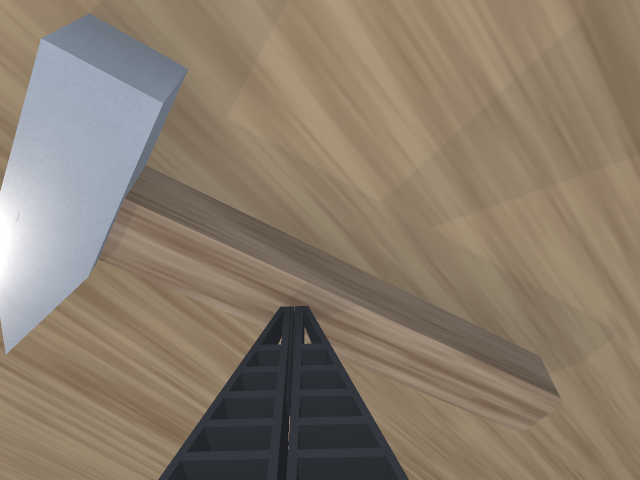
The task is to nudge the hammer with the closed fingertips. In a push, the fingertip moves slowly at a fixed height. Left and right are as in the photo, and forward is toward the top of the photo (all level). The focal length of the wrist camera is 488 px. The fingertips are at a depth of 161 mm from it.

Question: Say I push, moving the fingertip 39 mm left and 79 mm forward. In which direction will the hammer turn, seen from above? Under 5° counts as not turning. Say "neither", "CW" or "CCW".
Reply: CCW
